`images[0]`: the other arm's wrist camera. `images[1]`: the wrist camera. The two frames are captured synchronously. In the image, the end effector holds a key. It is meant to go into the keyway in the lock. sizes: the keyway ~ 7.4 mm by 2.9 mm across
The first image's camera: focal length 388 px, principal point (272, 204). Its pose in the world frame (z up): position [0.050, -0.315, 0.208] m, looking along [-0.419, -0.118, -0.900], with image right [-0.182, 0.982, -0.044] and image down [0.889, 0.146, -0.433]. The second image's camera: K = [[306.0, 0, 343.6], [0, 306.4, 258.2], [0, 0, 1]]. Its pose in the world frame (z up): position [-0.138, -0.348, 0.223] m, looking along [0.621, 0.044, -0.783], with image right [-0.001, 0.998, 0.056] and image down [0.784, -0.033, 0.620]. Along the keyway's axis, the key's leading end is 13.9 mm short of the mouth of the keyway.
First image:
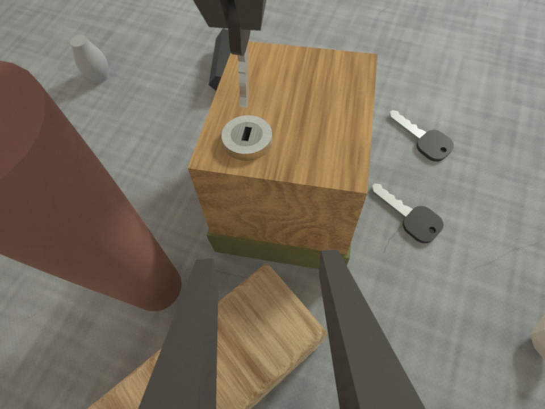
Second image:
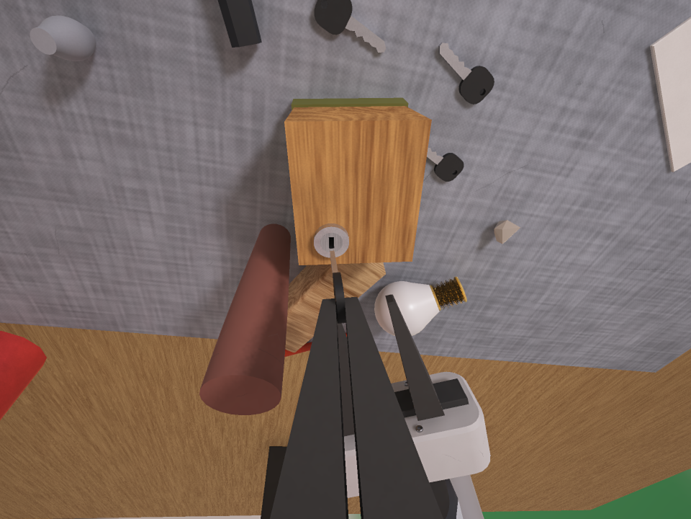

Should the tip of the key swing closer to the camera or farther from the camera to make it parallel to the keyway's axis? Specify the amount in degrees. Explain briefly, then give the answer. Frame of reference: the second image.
If it were straight, the key would be seen about 32° from end-on
It's seen about 32° from end-on
Its back end leans 32 - 32 = 0°
Answer: 0°
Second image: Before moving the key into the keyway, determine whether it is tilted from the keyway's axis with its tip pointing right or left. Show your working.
Tip at (331, 253)
30 mm back along its center line: (337, 289)
If it were straight, that would be at (333, 288)
The difference has a component of 4.2 px right
At about 2.27 px/mm, that's 4.2 / 2.27 = 1.9 mm
Its back end leans asin(1.9 / 30) = 4° that way, so its tip points left
Answer: left
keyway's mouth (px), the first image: (246, 133)
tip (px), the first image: (244, 105)
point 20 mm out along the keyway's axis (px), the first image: (242, 95)
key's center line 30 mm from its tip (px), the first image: (241, 33)
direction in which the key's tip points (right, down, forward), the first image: [-0.03, 0.51, 0.86]
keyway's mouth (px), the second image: (331, 242)
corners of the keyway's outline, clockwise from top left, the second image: (328, 237), (333, 236), (334, 248), (329, 248)
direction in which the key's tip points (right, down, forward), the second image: [-0.12, -0.54, 0.83]
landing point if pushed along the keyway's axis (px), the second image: (331, 240)
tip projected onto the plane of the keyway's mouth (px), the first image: (247, 131)
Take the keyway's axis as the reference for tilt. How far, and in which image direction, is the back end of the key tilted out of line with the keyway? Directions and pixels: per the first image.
3° to the right
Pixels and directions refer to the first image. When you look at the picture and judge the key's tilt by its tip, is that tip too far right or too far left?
The tip is too far left.
